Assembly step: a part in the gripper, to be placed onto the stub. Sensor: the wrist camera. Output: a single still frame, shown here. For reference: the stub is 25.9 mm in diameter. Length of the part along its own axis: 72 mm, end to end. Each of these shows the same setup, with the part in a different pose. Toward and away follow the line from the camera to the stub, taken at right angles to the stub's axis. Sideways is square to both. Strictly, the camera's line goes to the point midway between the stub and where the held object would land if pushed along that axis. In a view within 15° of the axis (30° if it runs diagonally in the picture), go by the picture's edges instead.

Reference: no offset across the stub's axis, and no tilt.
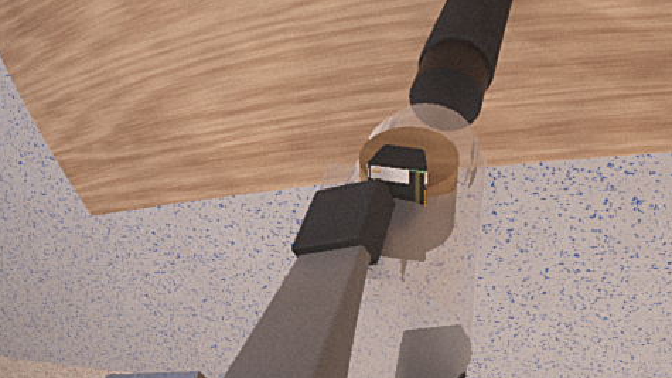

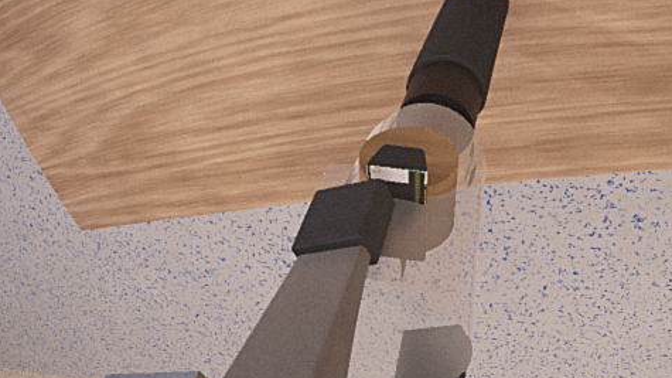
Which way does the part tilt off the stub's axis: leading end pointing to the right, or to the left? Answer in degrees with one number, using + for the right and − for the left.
0

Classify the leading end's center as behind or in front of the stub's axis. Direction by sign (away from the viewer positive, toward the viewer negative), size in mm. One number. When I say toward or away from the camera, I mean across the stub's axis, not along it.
-1

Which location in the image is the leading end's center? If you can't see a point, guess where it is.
(429, 145)

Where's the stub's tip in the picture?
(434, 127)

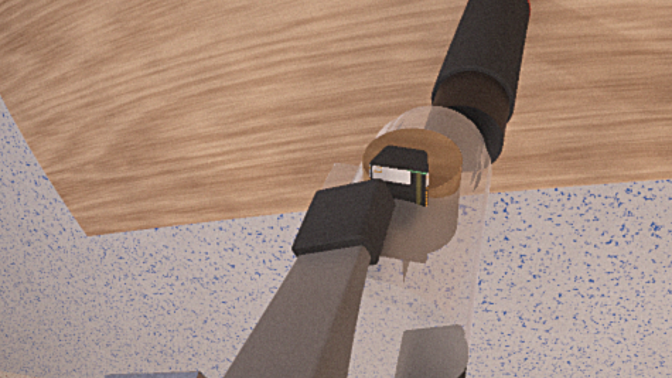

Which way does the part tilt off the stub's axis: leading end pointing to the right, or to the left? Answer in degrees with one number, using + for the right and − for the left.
+2

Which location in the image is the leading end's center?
(436, 148)

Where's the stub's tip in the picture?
(462, 140)

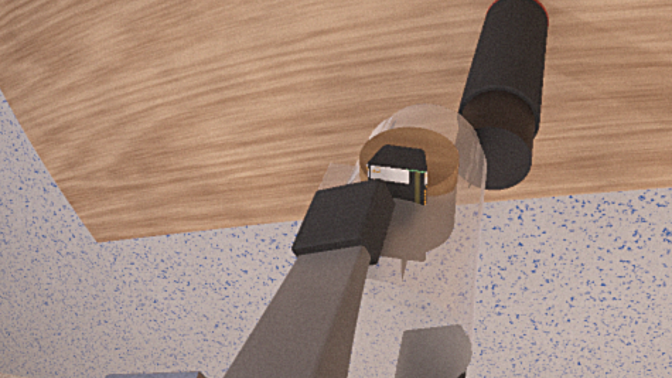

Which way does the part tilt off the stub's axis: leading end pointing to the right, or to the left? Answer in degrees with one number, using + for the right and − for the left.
0

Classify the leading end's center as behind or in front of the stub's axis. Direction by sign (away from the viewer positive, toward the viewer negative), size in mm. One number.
-3

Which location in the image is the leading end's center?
(430, 146)

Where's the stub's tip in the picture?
(491, 159)

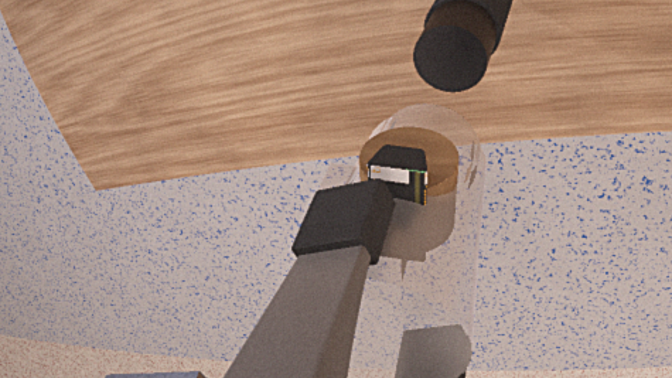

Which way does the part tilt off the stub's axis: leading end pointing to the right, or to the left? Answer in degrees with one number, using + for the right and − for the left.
-1

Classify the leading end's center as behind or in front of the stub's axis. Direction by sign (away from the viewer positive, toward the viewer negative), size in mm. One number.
+13

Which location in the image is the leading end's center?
(430, 146)

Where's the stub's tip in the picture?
(449, 59)

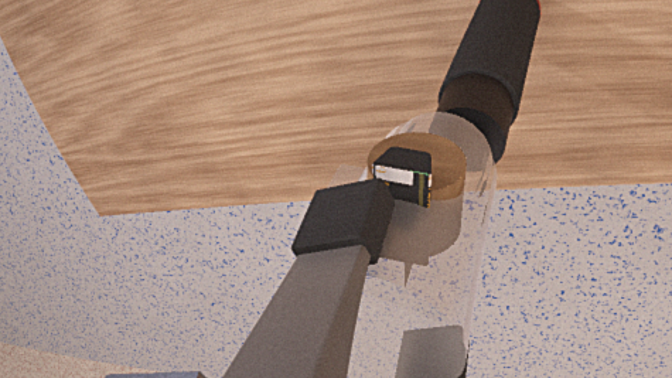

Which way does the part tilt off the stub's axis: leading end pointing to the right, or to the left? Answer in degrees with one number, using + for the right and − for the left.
+2

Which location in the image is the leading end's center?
(443, 155)

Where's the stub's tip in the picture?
(466, 140)

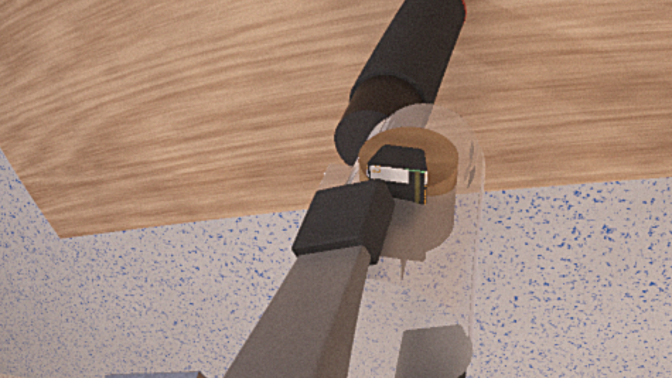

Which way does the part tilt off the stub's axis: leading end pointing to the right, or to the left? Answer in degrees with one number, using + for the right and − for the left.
0

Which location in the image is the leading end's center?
(429, 146)

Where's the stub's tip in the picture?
(372, 145)

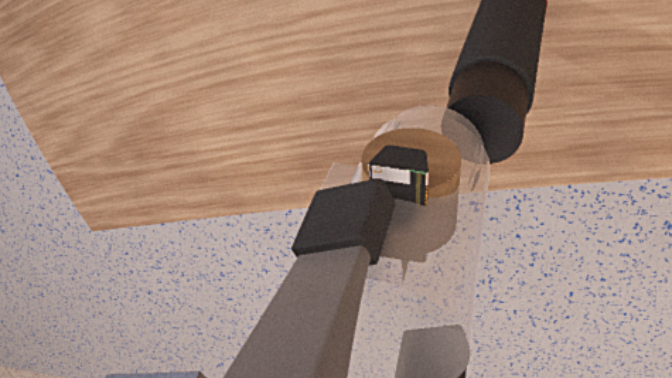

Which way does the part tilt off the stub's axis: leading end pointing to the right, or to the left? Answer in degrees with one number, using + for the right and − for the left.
+1

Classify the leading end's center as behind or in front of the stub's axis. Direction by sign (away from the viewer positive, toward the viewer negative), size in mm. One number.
+8

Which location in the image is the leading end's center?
(434, 147)

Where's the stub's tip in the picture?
(481, 131)
